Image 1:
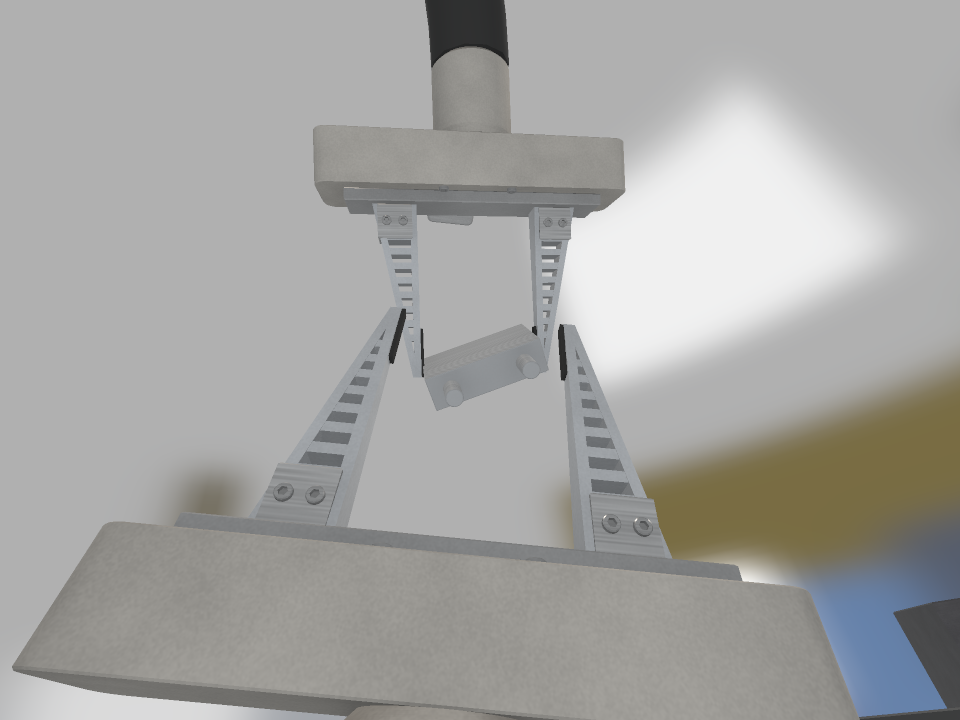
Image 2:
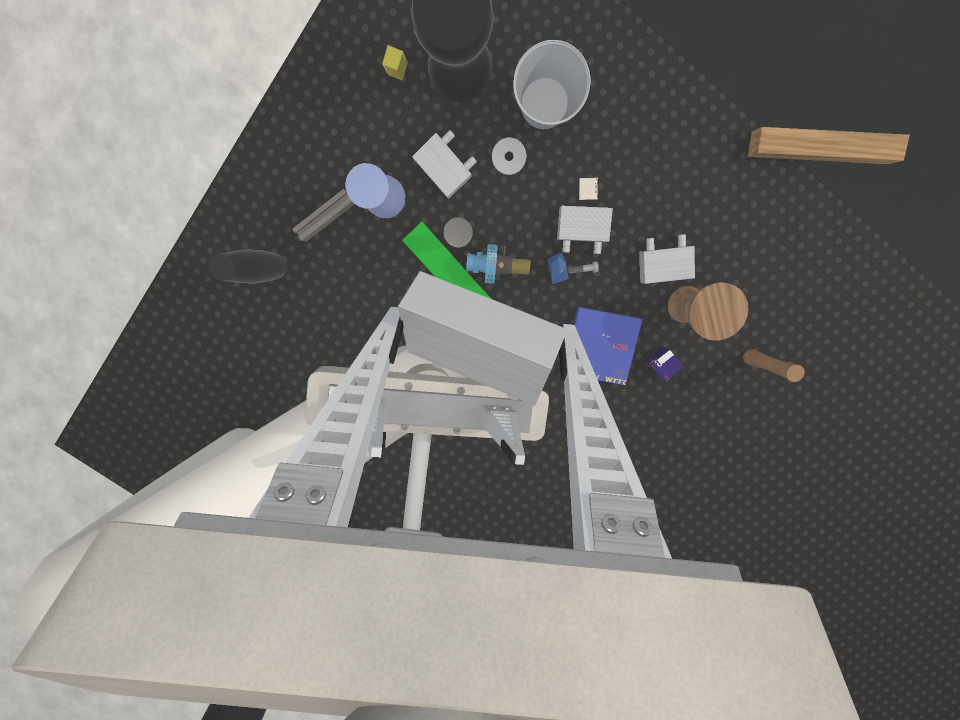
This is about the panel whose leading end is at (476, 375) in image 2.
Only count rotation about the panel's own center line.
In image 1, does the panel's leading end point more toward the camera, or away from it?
Toward
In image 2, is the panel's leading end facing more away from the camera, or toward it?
Away
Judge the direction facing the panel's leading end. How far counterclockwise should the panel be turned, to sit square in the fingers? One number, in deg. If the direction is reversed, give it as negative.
-19
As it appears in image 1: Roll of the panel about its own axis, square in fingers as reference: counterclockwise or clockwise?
Counterclockwise
